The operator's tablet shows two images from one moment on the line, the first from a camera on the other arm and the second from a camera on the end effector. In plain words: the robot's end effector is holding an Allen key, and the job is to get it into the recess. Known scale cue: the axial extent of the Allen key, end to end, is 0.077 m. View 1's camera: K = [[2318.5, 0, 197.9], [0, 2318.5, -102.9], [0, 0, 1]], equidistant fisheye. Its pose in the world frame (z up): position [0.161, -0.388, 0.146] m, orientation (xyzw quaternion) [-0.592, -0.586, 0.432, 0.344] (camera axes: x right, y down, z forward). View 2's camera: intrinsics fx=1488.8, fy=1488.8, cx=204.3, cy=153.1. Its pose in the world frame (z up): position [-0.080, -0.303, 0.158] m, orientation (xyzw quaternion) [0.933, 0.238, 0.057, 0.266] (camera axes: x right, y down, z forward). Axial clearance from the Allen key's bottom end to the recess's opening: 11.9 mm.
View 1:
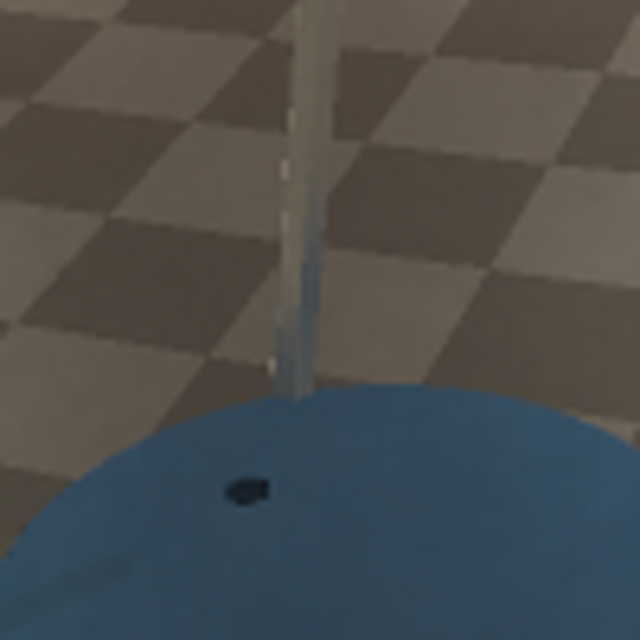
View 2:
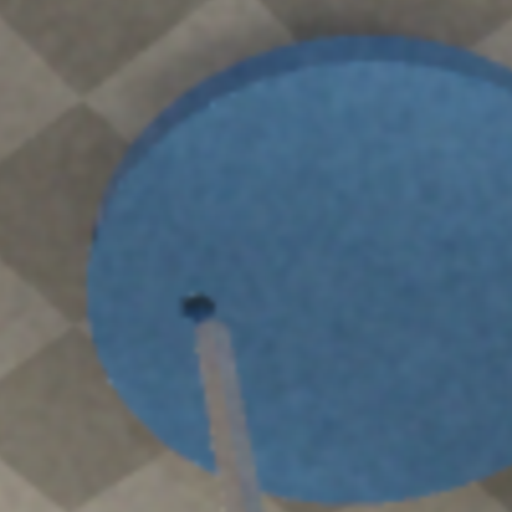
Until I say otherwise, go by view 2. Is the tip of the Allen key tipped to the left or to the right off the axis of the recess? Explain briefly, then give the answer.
Tip at (211,333)
30 mm back along its center line: (238,485)
If it were straight, that would be at (207,509)
The difference has a component of 30.7 px to the right
At about 9.41 px/mm, that's 30.7 / 9.41 = 3.3 mm
Its rear end leans asin(3.3 / 30) = 6° that way, so its tip points to the left
So: Left
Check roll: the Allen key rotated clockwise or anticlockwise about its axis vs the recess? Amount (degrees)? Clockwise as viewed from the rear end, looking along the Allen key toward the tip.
Hard to tell from this view: somewhere between 29° clockwise and 6° anticlockwise. I'd look again from closer, or from another side.
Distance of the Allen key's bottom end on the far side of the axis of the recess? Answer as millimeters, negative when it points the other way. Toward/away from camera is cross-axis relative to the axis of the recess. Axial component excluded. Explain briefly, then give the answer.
View 2: tip at (211,333), recess at (197,308)
View 1: tip at (291,388), recess at (246,490)
Let g be the gap along the axis, d the offset away from view 2's camera, and s the offset to the right in view 2
s ≈ 1.9 mm
In view 2 it looks 3.0 mm out along the axis: 0.61 g + 0.79 d - 0.01 s = 3.0
In view 1 it looks 9.5 mm out along the axis: 0.79 g - 0.21 d - 0.57 s = 9.5
Solving: g = 12.0 mm, d = -5.4 mm
So: -5.4
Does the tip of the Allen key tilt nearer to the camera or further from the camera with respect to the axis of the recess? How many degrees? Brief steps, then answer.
Tip at (211,333)
30 mm back along its center line: (238,485)
If it were straight, that would be at (207,509)
The difference has a component of 22.4 px nearer to the camera
At about 6.89 px/mm, that's 22.4 / 6.89 = 3.3 mm
Its rear end leans asin(3.3 / 30) = 6° that way, so its tip points further from the camera
So: 6° further
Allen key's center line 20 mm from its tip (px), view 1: (303,223)
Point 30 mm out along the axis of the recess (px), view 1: (215,243)
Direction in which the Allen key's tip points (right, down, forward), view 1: [-0.03, 0.90, 0.44]
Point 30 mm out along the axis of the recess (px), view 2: (191,467)
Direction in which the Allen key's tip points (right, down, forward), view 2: [-0.09, -0.43, 0.90]
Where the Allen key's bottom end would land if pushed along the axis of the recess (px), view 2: (213,276)
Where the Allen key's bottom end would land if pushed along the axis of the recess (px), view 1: (302,482)
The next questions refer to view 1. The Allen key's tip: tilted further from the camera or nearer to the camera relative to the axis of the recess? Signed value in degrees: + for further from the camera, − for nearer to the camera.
+4
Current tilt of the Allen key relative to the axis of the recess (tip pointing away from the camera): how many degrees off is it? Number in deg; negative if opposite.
+4
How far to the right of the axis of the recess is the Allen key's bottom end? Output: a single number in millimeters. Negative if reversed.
+5.7
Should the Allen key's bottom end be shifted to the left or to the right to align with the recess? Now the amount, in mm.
5.7 mm left
